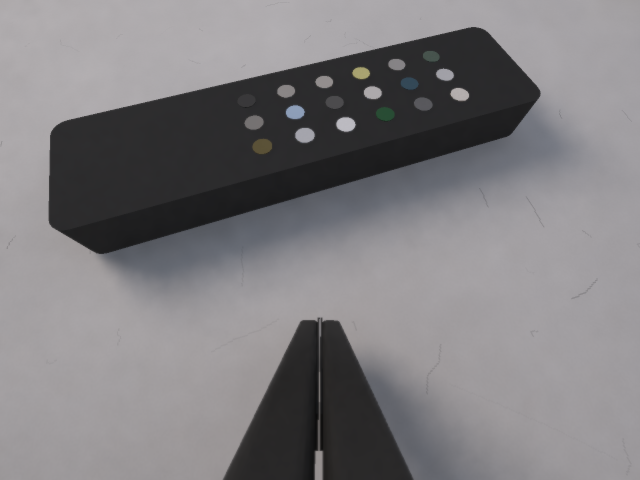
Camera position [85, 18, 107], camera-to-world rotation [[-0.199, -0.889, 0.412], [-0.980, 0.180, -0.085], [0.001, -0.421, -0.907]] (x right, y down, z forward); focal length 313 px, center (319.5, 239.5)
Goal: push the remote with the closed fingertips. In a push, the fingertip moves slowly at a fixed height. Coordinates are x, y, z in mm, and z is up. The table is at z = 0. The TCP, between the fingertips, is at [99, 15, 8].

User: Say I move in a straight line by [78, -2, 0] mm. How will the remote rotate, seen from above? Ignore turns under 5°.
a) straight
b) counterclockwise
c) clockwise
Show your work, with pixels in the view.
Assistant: The push goes from [319, 331] to [287, 137].
In the view, it goes mostly up.
The center of mass is at [306, 129].
The push's line passes left of the center of mass.
Pushing up, left of the center of mass, turns it clockwise.
Answer: c

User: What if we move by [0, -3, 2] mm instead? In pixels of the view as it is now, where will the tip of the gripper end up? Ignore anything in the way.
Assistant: [328, 329]
